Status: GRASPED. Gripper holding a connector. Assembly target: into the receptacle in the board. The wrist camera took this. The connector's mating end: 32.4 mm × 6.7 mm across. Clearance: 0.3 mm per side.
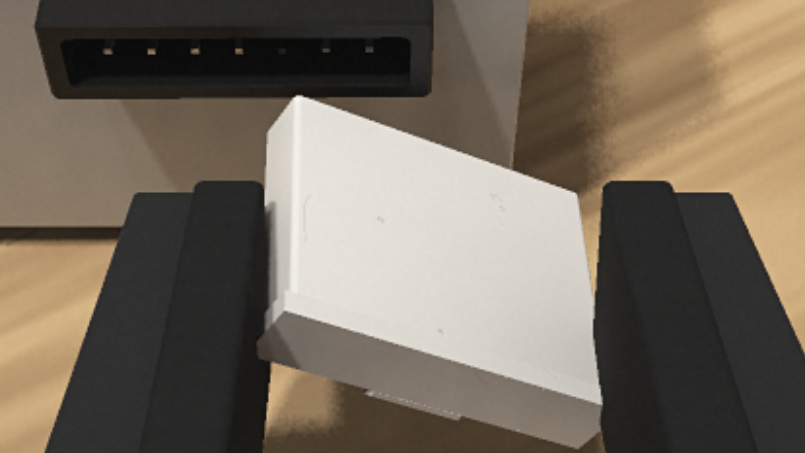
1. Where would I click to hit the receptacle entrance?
x=237, y=63
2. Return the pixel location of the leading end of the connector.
x=426, y=163
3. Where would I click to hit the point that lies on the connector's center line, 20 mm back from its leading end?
x=437, y=338
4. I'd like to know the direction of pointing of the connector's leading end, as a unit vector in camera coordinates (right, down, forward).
[-0.03, -0.65, 0.76]
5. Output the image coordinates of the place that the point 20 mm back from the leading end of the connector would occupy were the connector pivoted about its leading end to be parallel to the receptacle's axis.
x=432, y=347
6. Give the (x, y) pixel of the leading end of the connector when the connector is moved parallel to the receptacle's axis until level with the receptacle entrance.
x=425, y=133
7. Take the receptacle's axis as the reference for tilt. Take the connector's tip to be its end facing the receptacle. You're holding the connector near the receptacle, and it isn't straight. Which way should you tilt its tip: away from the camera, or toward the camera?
toward
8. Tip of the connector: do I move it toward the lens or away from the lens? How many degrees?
Toward the lens, 4°
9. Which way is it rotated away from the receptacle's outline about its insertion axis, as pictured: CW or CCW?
CW
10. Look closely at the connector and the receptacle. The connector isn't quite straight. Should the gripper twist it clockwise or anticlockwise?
anticlockwise
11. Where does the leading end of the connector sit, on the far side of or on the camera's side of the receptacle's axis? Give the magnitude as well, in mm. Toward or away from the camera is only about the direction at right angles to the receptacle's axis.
Far side, 11 mm
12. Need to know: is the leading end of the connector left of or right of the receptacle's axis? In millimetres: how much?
Right, 19 mm
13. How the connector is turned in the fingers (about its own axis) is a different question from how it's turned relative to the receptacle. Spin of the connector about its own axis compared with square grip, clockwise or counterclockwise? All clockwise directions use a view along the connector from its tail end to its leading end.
Clockwise
